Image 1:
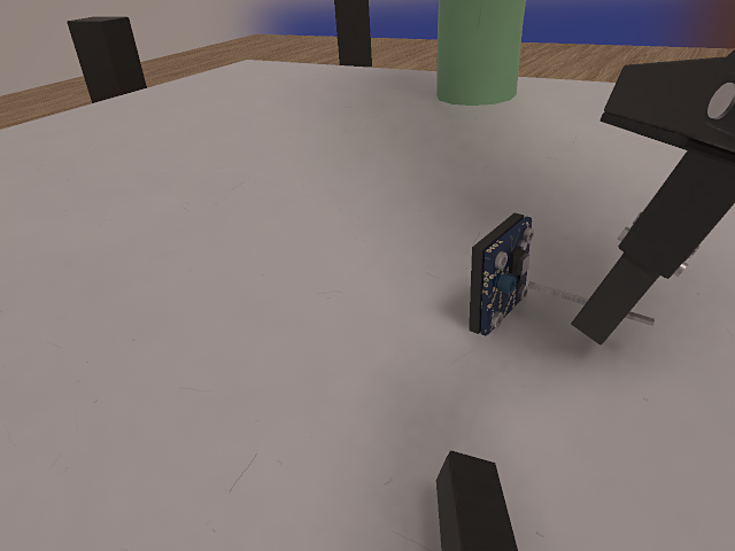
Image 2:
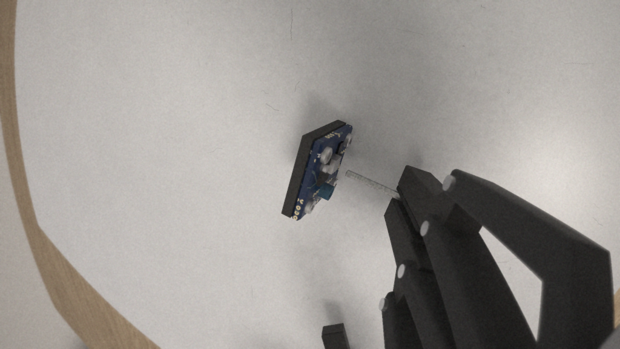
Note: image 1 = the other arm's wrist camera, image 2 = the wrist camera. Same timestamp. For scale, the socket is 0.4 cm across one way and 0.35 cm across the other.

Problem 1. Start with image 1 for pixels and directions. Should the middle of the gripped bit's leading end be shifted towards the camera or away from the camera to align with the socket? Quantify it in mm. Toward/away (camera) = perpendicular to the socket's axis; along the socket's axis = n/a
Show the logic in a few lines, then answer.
Image 1: tip at (529, 284), socket at (512, 286)
Image 2: tip at (346, 172), socket at (331, 193)
Let g be the gap along the axis, d the offset away from image 1's camera, and s the offset downward in image 1
s ≈ -2.5 mm
In image 1 it looks 6.1 mm out along the axis: 0.94 g + 0.34 d = 6.1
In image 2 it looks -10.8 mm across the axis (down is positive): -0.99 d + 0.1 s = -10.8
Solving: g = 2.6 mm, d = 10.7 mm
Final answer: towards, 10.7 mm

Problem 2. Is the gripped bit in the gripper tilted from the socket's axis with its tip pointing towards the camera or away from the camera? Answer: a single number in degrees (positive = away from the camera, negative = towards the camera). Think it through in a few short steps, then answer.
If it were straight, the gripped bit would be seen about 72° from end-on
It's seen about 72° from end-on
Its tail end leans 72 - 72 = 0°
Final answer: 0

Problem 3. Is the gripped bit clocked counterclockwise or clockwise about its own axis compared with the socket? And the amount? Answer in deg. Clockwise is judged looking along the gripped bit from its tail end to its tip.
Unclear from this view: somewhere between 14° clockwise and 20° counterclockwise. I'd look again from closer, or from another side.
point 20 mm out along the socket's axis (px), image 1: (563, 301)
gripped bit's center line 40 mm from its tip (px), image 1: (635, 317)
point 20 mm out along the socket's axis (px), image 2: (373, 213)
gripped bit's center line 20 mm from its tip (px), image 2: (389, 192)
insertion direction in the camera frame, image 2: [-0.87, -0.40, 0.28]
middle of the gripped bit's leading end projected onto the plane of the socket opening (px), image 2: (341, 170)
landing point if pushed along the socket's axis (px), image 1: (523, 282)
